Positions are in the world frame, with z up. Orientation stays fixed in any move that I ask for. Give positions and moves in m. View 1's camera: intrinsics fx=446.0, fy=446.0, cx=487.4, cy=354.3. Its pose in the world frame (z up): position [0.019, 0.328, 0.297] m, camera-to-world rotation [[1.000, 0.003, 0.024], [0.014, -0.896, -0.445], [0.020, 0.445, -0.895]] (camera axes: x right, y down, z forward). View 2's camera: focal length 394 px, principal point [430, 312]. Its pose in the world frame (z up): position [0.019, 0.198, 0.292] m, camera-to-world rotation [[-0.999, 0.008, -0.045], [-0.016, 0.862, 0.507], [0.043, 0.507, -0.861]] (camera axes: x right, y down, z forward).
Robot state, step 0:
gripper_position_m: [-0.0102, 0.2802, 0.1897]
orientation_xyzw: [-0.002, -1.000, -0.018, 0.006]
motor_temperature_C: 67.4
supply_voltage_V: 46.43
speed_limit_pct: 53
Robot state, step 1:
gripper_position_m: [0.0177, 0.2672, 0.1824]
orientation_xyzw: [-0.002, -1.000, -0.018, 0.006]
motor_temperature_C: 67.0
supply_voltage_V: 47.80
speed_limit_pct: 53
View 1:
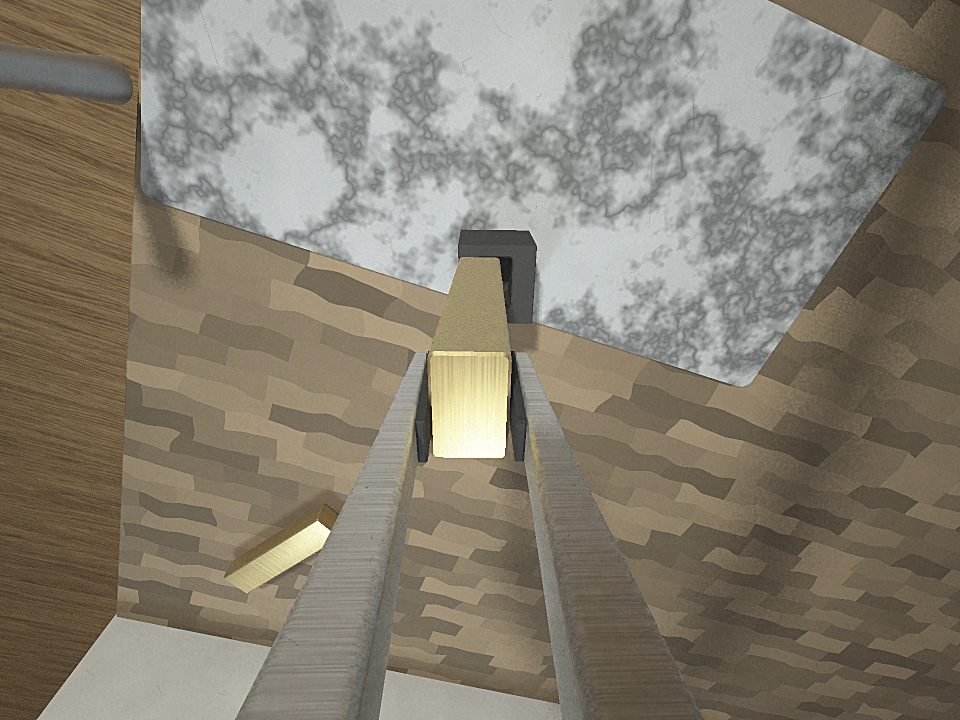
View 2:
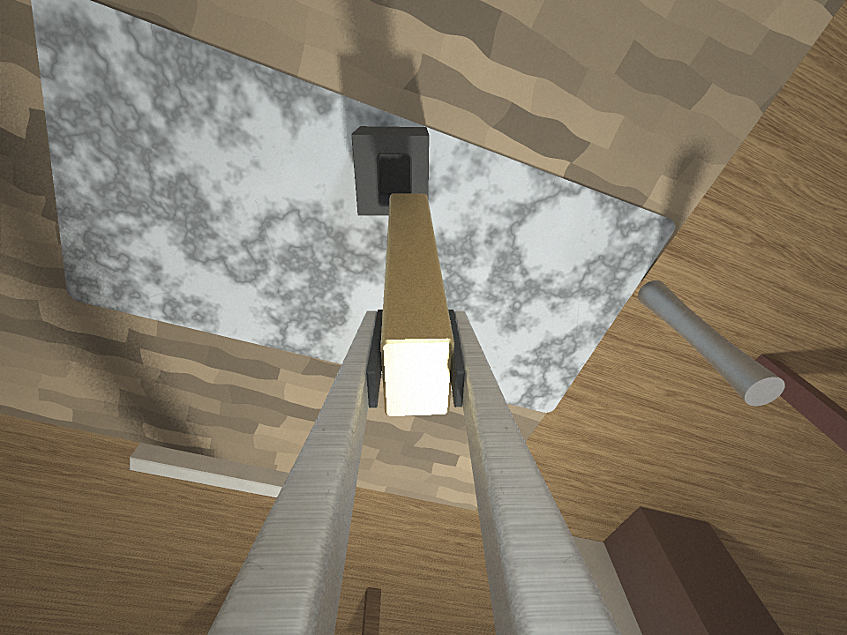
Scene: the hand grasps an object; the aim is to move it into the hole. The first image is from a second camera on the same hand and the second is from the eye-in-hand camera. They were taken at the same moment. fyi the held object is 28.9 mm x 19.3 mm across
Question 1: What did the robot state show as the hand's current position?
[0.0177, 0.2672, 0.1824]
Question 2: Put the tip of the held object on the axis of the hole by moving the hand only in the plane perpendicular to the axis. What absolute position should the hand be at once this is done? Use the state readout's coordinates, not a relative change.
[0.0269, 0.2561, 0.1824]
